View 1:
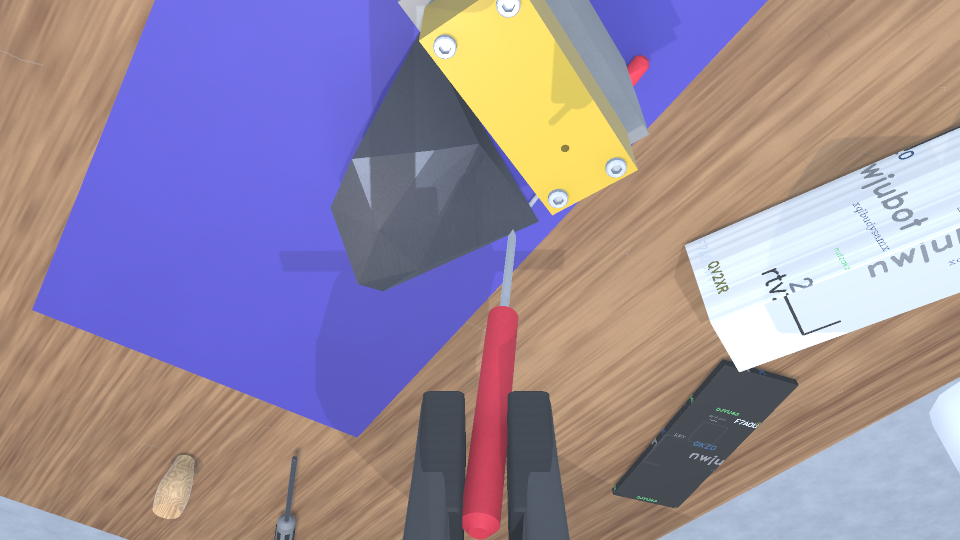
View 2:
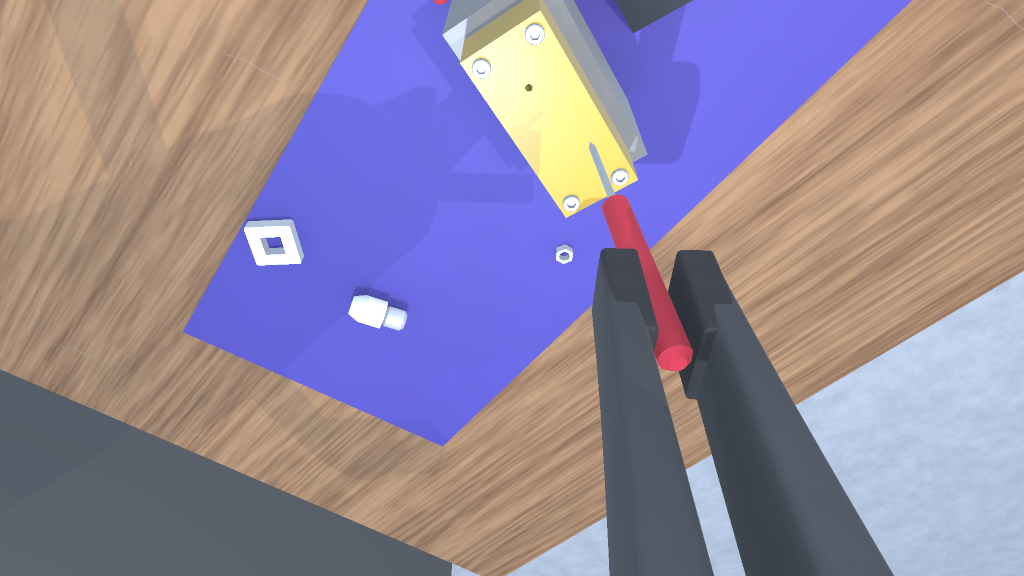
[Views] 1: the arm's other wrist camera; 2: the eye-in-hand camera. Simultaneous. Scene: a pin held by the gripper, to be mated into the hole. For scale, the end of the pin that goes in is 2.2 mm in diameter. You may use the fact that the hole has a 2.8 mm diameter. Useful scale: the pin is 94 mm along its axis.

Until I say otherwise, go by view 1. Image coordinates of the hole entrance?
(565, 148)

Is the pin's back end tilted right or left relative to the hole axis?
Left

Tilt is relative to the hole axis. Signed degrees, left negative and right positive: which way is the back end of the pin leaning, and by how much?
-5°

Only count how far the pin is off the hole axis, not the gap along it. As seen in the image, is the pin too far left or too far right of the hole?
Too far left

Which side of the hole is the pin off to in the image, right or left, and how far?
Left, 18 mm

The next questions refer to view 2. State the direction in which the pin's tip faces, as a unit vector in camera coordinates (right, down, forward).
[-0.10, -0.64, 0.76]

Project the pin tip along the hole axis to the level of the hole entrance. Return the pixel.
(578, 89)

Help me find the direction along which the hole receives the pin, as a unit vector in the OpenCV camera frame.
[0.00, -0.62, 0.79]

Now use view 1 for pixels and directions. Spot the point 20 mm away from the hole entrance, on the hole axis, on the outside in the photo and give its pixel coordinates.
(570, 182)

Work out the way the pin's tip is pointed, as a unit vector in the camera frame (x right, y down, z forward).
[0.09, -0.62, 0.78]

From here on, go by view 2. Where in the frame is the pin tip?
(590, 142)

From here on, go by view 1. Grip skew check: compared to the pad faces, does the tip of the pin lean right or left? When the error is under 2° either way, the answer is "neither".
Right

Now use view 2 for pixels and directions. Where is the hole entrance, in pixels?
(528, 87)

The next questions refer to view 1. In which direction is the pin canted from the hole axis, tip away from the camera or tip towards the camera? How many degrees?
2° away

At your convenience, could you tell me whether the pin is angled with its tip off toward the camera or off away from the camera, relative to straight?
Away

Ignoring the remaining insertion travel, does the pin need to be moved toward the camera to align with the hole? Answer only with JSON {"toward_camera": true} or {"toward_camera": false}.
{"toward_camera": false}

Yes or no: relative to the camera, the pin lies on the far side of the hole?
No

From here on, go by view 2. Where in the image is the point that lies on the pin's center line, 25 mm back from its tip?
(606, 184)

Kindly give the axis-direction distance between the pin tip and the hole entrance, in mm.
44

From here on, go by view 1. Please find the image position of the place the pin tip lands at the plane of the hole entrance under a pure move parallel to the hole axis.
(509, 148)

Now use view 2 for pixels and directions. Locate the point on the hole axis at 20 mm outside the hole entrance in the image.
(530, 109)

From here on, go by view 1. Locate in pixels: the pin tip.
(513, 230)
